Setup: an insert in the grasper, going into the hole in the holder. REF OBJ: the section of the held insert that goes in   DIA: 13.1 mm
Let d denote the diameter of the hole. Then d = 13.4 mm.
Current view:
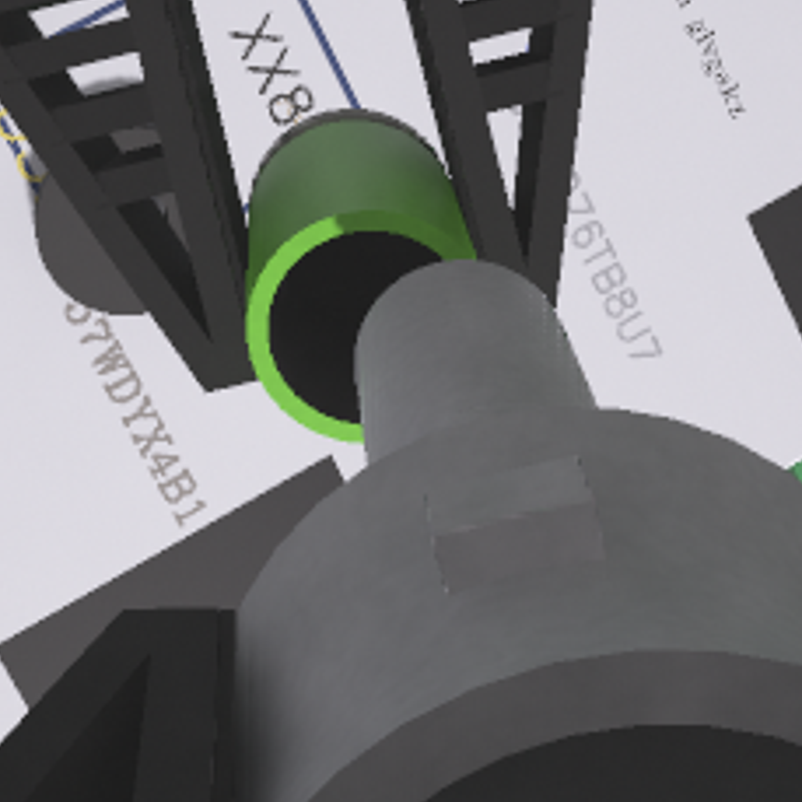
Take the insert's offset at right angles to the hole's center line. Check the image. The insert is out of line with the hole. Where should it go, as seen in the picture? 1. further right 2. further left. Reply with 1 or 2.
2

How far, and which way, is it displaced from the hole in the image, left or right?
5.2 mm right
